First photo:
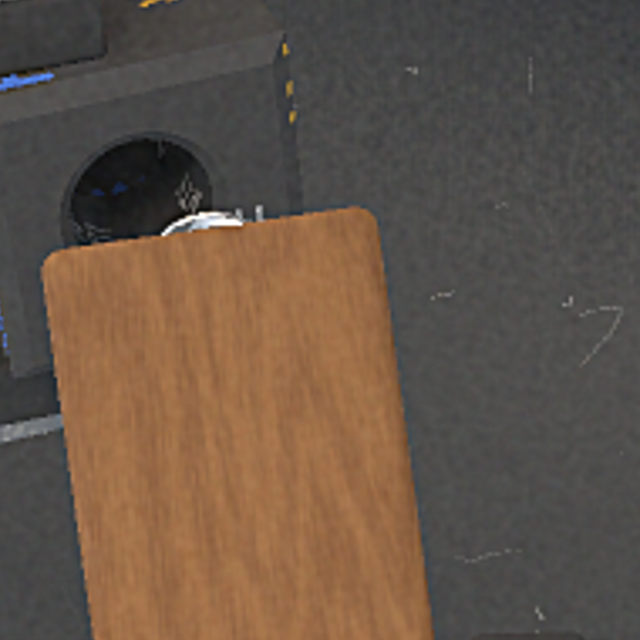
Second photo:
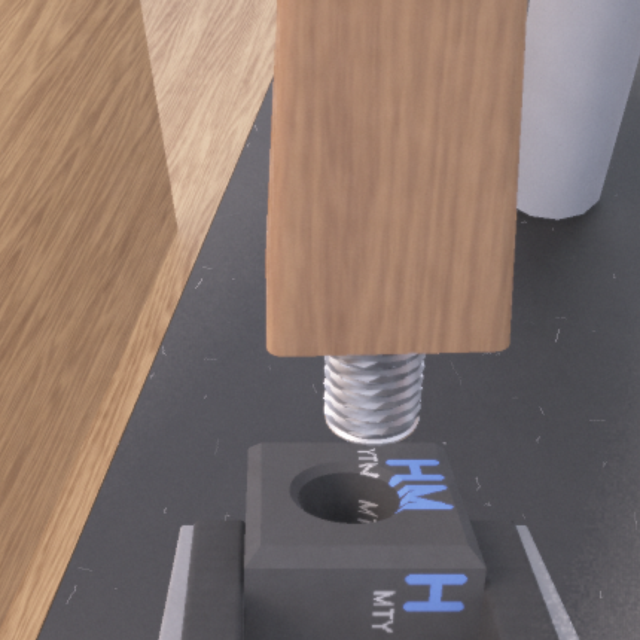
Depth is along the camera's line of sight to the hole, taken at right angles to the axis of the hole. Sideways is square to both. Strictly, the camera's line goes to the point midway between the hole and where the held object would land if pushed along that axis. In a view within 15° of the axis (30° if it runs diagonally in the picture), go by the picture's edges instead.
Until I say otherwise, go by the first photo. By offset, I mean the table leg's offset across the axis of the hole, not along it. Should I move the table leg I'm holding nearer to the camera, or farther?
I should move it nearer.
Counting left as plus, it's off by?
-3.5 mm
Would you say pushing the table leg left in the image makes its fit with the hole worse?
No
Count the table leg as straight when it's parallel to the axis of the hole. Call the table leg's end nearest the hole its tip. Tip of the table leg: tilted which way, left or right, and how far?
9.5° to the right
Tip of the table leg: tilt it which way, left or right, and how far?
9.5° to the left
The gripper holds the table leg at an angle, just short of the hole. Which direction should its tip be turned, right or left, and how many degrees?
Left, 9.5 degrees
